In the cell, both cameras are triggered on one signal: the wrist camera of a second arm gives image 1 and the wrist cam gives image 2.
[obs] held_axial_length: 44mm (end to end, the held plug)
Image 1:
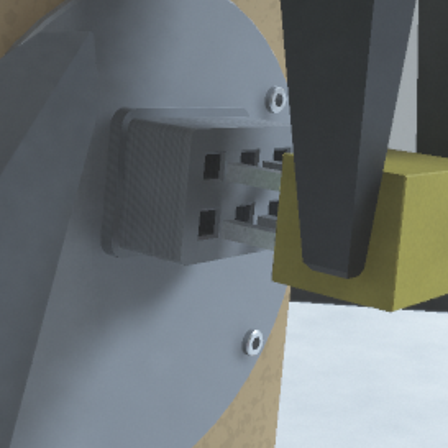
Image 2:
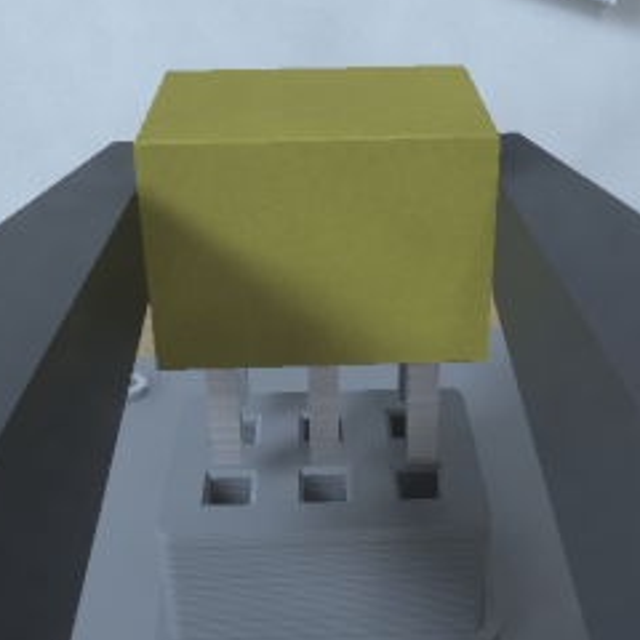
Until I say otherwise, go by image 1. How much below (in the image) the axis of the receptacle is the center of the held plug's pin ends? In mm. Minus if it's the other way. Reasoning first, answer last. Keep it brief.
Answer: Leading end at (264, 196), receptacle at (246, 191)
Gap along the axis ≈ 4.9 mm
Pushed straight in, it lands at (246, 192)
Its miss has a component of 1.0 px down in the image
Scale that way ≈ 4.57 px/mm
Offset = 1.0 / 4.57 = 0.2 mm
Final answer: 0.2
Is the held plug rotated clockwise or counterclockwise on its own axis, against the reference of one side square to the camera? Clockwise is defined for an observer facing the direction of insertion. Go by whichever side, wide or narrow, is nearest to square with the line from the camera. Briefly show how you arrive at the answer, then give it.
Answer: Across its leading end, its midline runs from (261, 231) to (267, 160)
Square to the camera, that would run from (256, 231) to (271, 160)
So it's rolled about 11° counterclockwise
Final answer: counterclockwise
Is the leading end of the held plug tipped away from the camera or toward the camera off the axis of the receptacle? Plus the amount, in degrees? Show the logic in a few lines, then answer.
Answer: Leading end at (264, 196)
30 mm back along its center line: (383, 220)
If it were straight, that would be at (383, 220)
The difference has a component of 0.0 px away from the camera
At about 2.42 px/mm, that's 0.0 / 2.42 = 0.0 mm
Its rear end leans asin(0.0 / 30) = 0° that way
Final answer: 0°
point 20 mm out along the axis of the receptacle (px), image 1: (322, 207)
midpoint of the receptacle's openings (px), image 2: (324, 453)
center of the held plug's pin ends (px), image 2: (324, 422)
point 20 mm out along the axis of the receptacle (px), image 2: (320, 323)
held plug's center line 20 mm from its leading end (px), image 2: (320, 288)
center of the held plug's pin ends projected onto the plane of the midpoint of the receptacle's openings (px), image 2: (324, 452)
